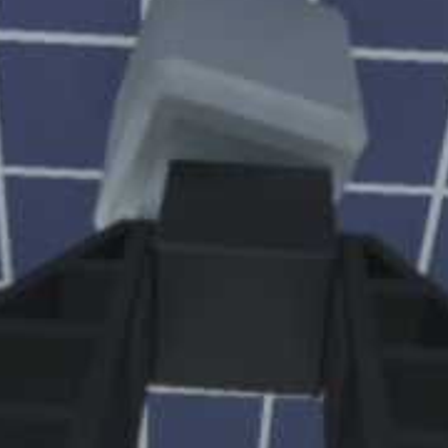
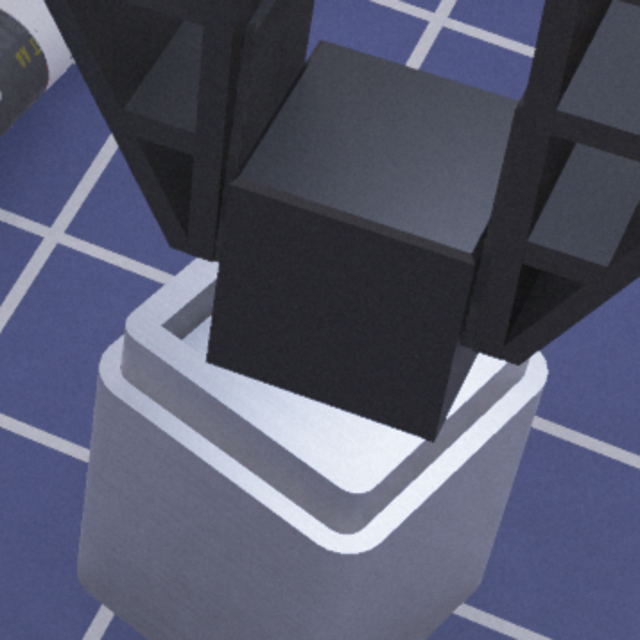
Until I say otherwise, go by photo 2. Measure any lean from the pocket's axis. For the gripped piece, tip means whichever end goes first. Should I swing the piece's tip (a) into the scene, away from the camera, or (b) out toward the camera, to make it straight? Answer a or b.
a
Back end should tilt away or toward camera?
toward
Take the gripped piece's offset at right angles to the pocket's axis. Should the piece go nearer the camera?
No
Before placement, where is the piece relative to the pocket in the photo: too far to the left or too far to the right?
It's too far to the right.
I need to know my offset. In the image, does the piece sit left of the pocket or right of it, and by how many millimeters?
Right of it, 2.5 mm
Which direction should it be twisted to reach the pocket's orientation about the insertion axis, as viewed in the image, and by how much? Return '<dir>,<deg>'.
clockwise,17.3
